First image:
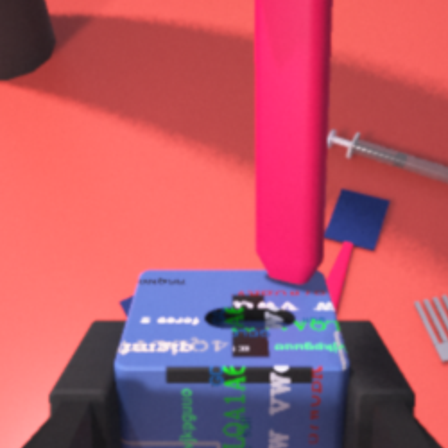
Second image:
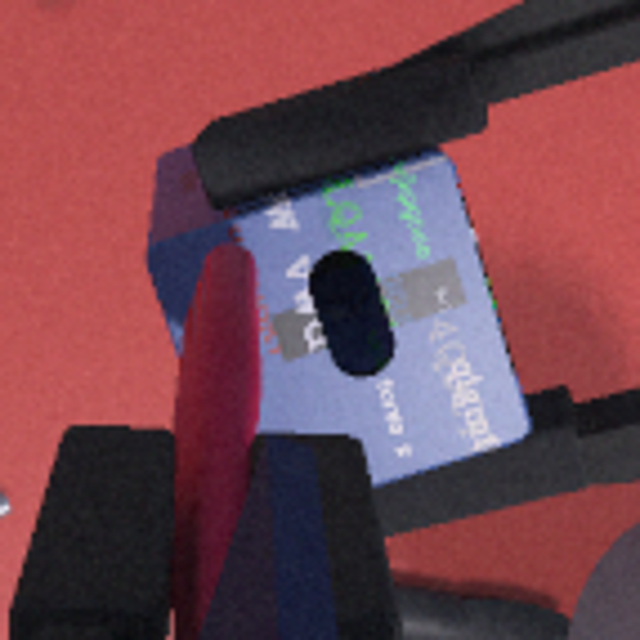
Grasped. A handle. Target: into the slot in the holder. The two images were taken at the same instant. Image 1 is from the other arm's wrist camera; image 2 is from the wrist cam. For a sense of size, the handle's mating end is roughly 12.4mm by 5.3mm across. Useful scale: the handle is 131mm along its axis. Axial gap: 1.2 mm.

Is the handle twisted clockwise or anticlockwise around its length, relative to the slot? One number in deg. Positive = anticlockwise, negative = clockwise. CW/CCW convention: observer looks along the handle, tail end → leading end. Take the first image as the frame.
-35.7
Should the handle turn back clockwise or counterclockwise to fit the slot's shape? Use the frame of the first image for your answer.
counterclockwise
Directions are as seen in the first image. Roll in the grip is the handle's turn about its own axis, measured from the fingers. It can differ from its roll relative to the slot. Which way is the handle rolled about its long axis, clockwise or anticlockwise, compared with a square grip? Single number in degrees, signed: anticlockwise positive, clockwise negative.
-15.3
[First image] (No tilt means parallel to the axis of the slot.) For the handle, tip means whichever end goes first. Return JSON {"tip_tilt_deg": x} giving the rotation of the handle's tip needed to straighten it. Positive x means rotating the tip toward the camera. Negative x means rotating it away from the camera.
{"tip_tilt_deg": -1.9}
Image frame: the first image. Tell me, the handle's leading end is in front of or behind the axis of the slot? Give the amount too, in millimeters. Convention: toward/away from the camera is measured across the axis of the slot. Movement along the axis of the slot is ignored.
behind, 13 mm
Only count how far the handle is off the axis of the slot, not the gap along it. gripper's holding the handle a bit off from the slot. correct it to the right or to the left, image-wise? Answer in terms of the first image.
to the left
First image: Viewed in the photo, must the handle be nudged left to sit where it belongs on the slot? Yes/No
Yes
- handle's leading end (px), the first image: (288, 277)
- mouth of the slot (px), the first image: (249, 317)
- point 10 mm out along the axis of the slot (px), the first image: (250, 258)
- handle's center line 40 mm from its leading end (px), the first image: (292, 27)
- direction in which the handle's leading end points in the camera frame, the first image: [0.02, 0.92, 0.39]
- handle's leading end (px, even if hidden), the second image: (219, 291)
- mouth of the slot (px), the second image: (351, 314)
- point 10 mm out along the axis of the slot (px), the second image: (361, 336)
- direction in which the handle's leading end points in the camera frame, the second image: [0.02, -0.27, 0.96]
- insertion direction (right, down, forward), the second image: [-0.01, -0.25, 0.97]
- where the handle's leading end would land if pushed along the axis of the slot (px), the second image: (219, 289)
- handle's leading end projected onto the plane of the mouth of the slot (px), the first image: (288, 284)
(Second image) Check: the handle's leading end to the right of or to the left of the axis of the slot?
left
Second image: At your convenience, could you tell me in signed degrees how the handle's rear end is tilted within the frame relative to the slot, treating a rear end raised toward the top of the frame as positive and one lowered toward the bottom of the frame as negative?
-1.5°
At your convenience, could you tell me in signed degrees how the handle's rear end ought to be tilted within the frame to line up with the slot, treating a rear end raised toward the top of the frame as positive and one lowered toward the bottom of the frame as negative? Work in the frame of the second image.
+1.5°
